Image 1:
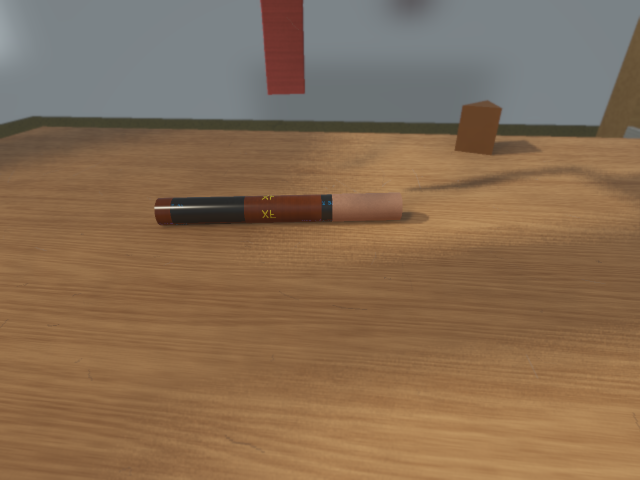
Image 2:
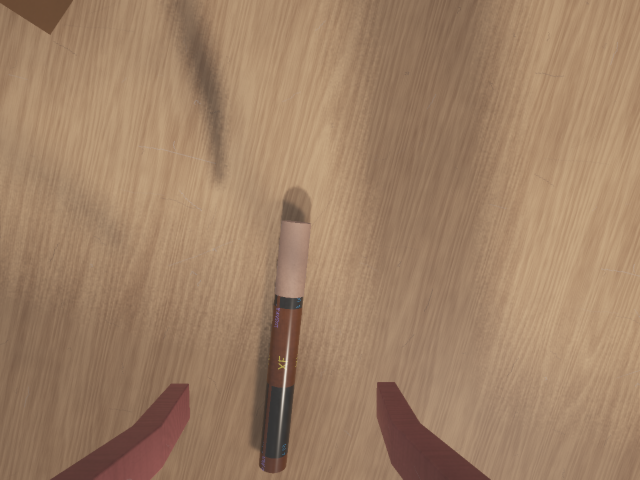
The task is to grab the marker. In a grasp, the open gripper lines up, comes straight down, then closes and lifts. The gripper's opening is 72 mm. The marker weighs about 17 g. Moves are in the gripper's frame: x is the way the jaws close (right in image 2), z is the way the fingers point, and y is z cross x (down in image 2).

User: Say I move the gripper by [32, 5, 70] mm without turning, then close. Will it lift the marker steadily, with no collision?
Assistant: No.
